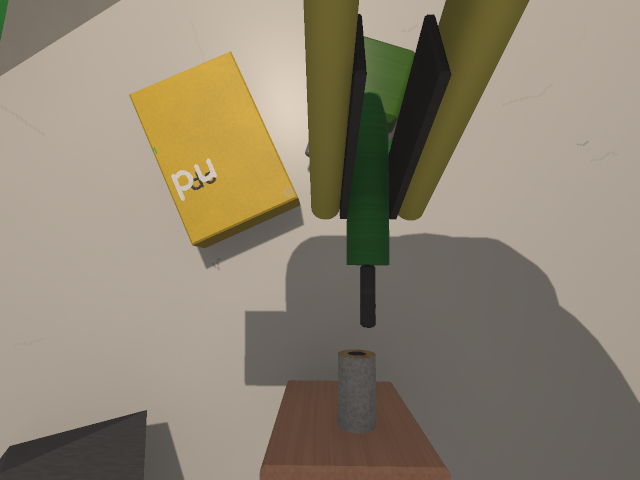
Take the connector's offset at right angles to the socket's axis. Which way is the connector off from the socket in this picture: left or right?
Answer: right

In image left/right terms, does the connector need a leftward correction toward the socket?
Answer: Yes

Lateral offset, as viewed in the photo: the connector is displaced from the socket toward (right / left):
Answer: Right
